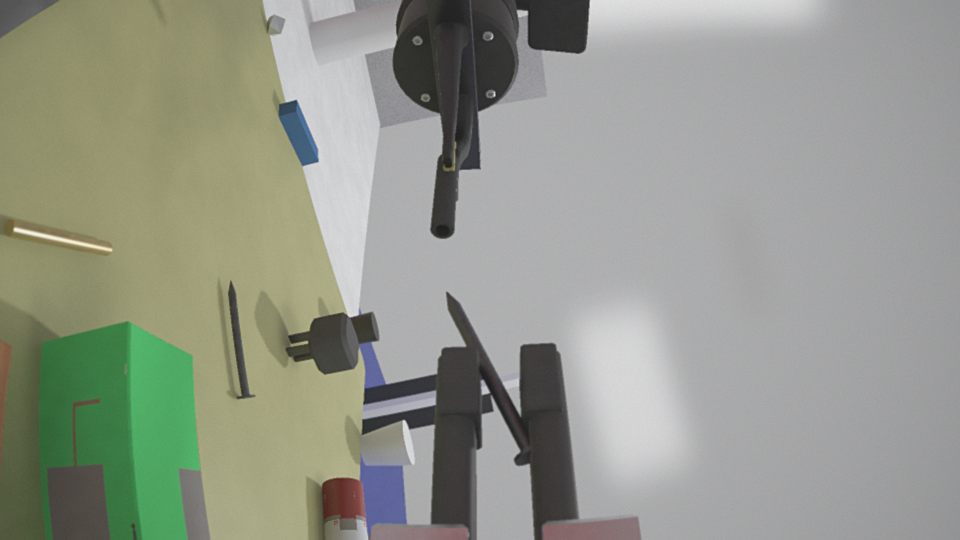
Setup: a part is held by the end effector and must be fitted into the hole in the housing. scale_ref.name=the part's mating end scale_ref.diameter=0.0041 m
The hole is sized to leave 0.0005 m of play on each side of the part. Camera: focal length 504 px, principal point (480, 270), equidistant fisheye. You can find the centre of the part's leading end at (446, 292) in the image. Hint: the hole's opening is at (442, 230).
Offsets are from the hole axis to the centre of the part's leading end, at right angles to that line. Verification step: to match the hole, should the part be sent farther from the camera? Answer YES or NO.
NO
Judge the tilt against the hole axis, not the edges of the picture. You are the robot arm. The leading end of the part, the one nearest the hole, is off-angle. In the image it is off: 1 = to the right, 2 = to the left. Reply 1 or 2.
2
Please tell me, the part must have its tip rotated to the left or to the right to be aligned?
To the right.
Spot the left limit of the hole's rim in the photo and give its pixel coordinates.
(434, 230)
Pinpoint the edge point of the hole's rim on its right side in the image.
(450, 231)
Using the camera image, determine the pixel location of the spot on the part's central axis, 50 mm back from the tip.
(520, 434)
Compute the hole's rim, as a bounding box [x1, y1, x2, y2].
[434, 224, 450, 236]
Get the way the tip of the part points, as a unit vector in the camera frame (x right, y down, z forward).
[-0.39, -0.66, 0.64]
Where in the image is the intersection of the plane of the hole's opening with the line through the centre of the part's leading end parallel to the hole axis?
(449, 234)
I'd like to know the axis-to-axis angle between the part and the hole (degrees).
23°
